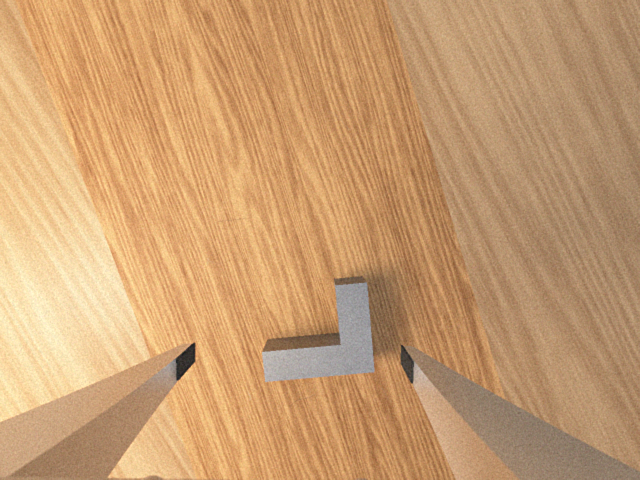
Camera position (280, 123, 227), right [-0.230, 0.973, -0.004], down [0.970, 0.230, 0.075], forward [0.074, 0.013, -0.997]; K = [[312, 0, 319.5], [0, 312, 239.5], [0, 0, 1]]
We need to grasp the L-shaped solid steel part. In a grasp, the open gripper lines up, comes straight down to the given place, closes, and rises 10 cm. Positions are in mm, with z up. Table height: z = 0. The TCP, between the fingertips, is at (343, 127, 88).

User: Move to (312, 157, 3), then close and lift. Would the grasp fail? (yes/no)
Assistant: yes

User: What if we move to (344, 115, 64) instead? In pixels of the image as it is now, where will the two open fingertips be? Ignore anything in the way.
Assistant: (191, 328) and (366, 331)

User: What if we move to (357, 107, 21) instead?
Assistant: (202, 321) and (341, 322)

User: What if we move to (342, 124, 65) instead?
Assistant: (206, 329) and (384, 331)
